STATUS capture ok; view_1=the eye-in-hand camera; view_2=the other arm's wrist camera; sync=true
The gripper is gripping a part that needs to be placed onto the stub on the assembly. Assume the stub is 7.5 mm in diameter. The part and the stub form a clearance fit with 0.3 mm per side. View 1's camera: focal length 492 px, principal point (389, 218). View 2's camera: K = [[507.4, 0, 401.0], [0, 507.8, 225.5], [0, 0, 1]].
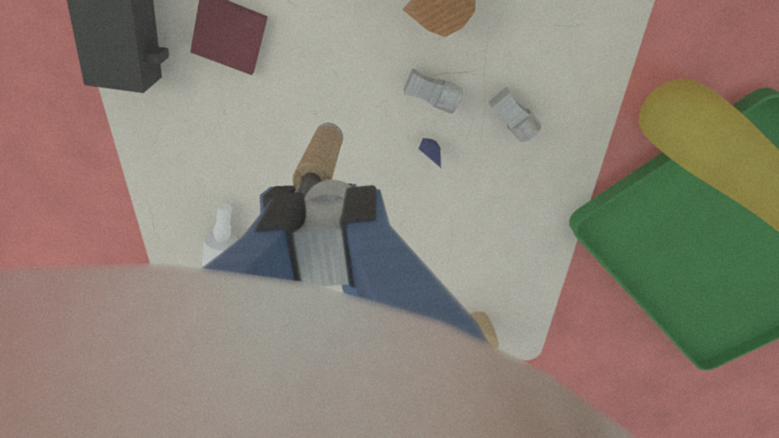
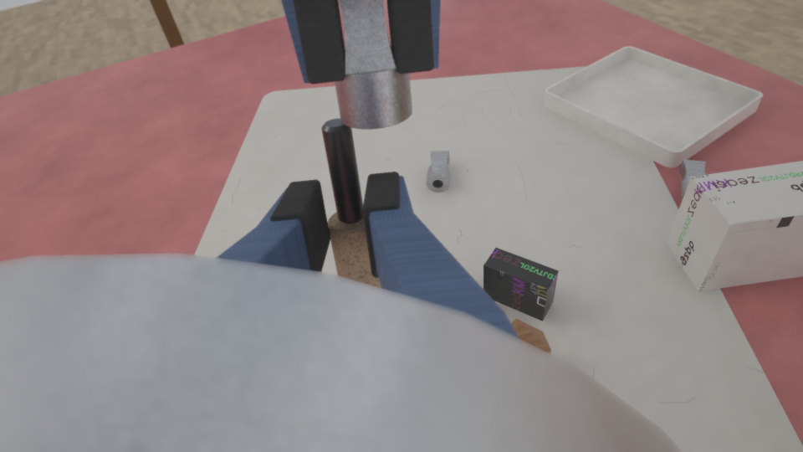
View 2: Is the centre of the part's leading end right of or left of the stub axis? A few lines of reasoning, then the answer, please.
Leading end at (376, 115), stub at (335, 122)
Gap along the axis ≈ 0.6 mm
Pushed straight on, it lands at (376, 117)
Its miss has a component of 41.6 px right
Scale that way ≈ 4.01 px/mm
Offset = 41.6 / 4.01 = 10.4 mm
So: Right
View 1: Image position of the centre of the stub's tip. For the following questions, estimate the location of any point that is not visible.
(300, 210)
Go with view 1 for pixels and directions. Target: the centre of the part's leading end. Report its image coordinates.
(333, 207)
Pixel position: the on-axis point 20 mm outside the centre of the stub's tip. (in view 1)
(289, 238)
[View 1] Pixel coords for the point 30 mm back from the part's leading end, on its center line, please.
(322, 252)
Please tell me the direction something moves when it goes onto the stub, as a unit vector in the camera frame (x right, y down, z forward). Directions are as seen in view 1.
[-0.02, -0.39, 0.92]
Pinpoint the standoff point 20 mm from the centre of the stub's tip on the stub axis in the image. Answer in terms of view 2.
(321, 39)
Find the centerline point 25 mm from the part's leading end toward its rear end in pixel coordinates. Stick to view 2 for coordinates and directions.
(363, 8)
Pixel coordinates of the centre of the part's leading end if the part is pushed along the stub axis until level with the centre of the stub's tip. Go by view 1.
(333, 206)
